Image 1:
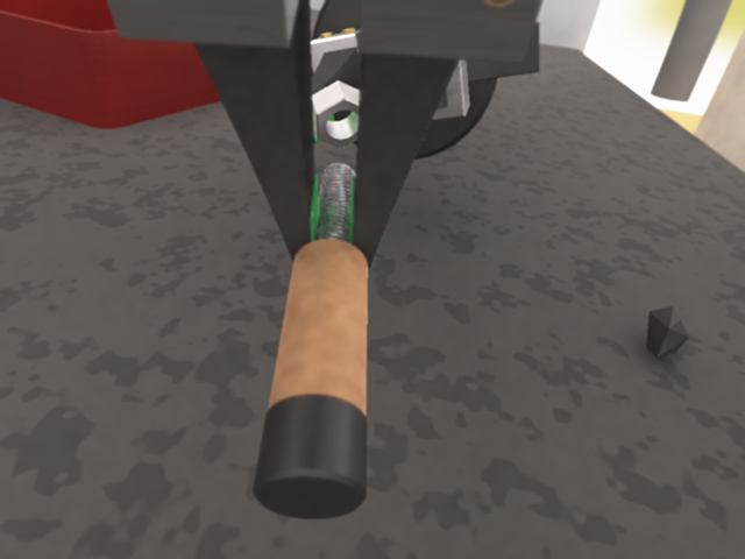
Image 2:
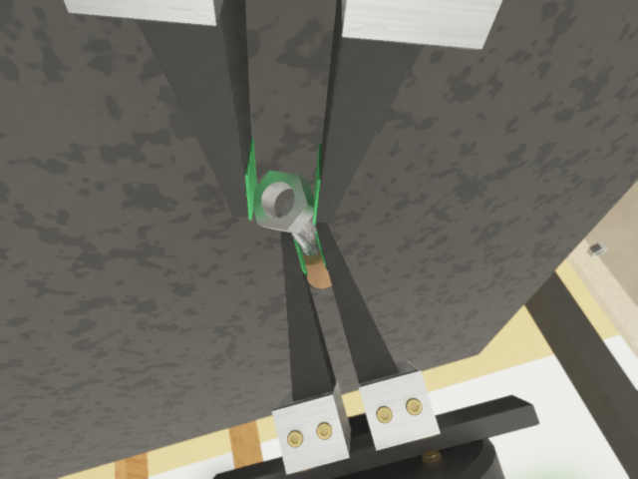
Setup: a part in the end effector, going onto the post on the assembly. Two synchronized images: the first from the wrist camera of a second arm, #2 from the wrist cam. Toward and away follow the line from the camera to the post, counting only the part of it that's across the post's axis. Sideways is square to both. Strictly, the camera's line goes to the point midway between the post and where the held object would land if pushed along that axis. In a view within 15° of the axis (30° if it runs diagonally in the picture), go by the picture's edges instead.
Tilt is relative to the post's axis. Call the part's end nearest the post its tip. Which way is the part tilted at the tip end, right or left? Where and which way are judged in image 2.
Right
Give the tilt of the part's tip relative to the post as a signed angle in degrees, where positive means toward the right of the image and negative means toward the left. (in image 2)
+17°
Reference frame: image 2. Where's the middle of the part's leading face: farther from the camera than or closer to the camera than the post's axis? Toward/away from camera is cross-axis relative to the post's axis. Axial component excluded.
closer
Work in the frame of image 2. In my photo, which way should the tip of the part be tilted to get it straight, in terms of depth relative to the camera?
Toward the camera
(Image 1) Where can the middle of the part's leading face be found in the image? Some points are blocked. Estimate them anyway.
[343, 124]
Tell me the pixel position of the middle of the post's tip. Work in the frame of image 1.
[339, 177]
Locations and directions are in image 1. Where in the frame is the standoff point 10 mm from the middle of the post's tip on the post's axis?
[341, 155]
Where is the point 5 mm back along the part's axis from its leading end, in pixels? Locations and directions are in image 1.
[338, 112]
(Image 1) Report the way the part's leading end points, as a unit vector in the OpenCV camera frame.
[0.25, 0.80, -0.55]
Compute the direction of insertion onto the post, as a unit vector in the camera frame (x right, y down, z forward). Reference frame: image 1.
[-0.01, 0.69, -0.72]
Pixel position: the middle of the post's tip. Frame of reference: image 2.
[294, 208]
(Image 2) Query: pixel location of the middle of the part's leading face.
[289, 205]
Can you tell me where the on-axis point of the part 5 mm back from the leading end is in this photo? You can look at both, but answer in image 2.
[281, 201]
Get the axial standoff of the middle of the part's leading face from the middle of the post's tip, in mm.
14
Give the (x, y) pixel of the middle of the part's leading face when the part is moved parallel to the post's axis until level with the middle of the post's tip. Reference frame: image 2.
[299, 227]
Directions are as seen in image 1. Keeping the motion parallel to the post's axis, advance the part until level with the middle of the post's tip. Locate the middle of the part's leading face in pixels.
[340, 154]
